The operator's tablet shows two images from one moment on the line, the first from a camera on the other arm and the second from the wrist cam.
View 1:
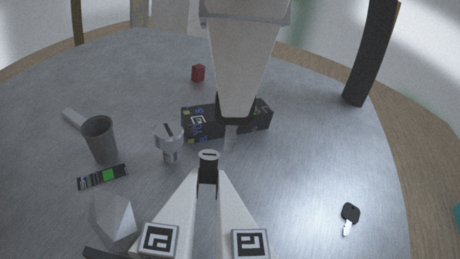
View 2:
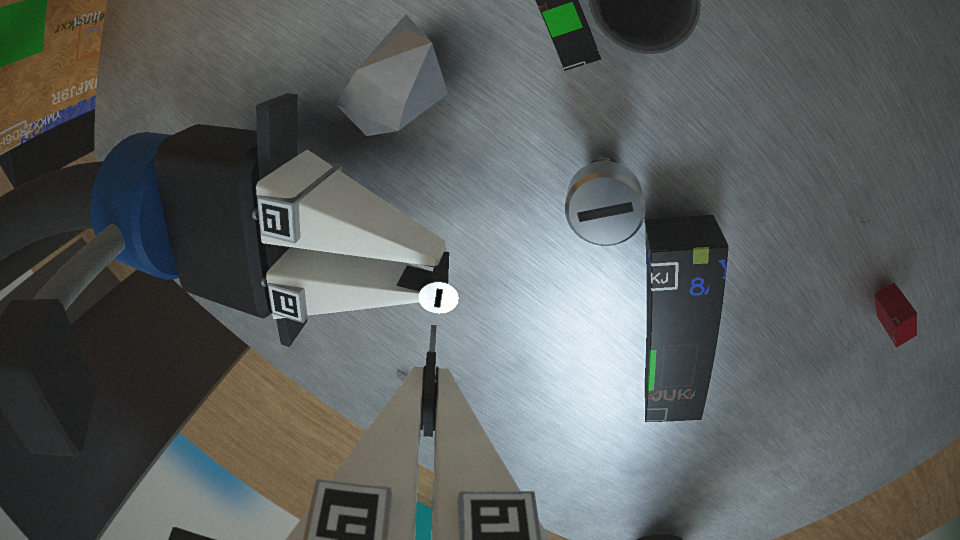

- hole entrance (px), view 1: x=209, y=154
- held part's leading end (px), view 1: x=229, y=152
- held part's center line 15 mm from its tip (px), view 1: x=231, y=132
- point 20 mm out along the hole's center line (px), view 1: x=211, y=127
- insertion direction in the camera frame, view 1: [-0.10, 0.92, 0.37]
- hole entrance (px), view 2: x=438, y=298
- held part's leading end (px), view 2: x=433, y=328
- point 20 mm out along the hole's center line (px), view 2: x=436, y=335
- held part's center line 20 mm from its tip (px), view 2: x=431, y=366
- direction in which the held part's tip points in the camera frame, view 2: [-0.02, -0.56, 0.83]
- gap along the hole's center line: 2.3 mm
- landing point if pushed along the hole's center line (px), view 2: x=434, y=324
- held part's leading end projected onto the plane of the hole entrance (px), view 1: x=229, y=155
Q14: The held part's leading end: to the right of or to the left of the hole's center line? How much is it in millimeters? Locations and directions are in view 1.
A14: 13.3 mm right
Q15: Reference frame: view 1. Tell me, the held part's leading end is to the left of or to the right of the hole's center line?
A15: right
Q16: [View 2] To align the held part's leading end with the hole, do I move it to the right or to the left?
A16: right
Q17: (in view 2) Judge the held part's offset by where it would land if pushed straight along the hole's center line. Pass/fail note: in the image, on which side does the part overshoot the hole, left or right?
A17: Left
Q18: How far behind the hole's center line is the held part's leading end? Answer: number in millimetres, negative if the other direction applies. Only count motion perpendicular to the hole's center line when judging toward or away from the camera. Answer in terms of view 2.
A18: 13.3
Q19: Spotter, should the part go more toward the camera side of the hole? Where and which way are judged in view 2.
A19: Yes
